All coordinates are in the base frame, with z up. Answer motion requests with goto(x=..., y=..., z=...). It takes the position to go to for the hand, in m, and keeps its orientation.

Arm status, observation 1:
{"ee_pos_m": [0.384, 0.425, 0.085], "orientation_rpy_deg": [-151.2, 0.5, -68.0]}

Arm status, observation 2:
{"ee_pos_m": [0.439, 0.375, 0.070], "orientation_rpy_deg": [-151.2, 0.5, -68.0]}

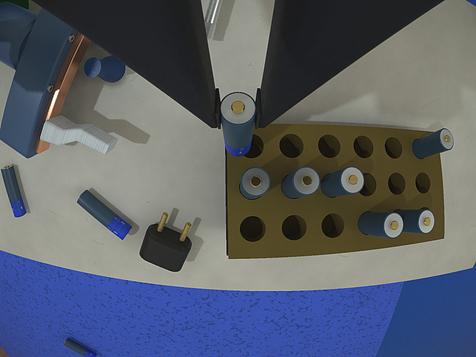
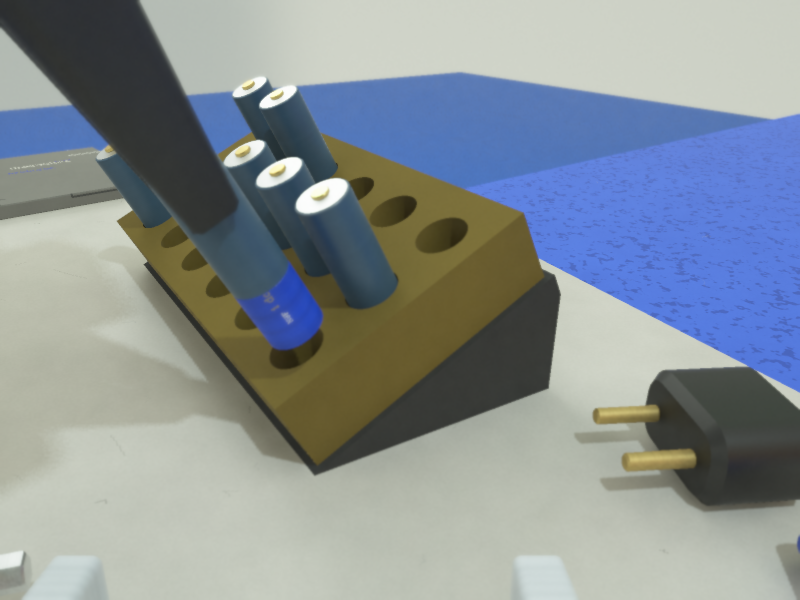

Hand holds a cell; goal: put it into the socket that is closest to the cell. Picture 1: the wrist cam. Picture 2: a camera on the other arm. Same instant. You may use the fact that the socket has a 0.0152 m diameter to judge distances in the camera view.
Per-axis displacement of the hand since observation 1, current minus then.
[0.055, -0.050, -0.015]
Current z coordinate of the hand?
0.070 m
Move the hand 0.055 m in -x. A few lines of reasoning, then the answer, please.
Now at [0.439, 0.375, 0.070]
Move by [-0.055, 0.000, 0.000]
x: 0.439 - 0.055 = 0.384
y: 0.375 + 0.000 = 0.375
z: 0.070 + 0.000 = 0.070
=> goto(x=0.384, y=0.375, z=0.070)
